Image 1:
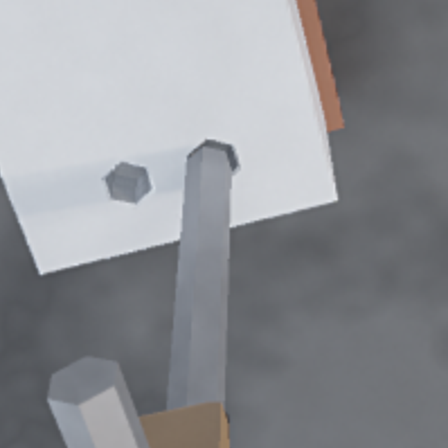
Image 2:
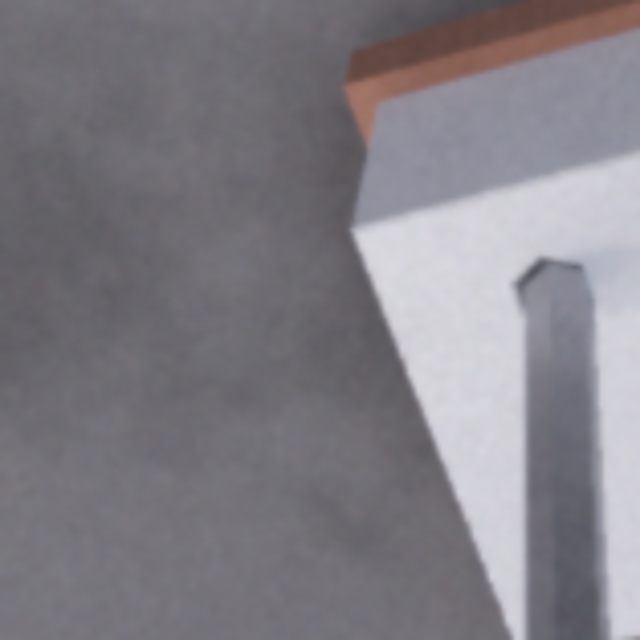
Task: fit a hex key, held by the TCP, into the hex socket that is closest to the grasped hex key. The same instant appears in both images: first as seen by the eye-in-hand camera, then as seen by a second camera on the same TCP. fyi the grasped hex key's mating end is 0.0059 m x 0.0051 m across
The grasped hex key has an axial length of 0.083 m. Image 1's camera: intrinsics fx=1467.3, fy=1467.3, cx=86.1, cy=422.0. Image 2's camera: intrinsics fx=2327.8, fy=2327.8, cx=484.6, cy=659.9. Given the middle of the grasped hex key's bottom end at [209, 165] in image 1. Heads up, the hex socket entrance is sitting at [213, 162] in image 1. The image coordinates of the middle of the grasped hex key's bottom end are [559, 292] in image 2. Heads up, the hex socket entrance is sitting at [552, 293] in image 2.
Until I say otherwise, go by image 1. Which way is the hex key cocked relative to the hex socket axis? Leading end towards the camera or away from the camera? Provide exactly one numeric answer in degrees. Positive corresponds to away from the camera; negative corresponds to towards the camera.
-1

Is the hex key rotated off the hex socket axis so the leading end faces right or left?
right
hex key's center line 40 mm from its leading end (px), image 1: [198, 354]
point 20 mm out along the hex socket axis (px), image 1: [216, 245]
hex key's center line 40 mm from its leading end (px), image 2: [566, 578]
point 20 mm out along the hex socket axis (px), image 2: [544, 426]
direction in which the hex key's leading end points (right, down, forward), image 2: [0.01, -0.60, 0.80]
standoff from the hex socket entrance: 0 mm
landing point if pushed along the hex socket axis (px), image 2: [559, 291]
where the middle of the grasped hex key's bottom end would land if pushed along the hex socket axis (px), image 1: [209, 164]
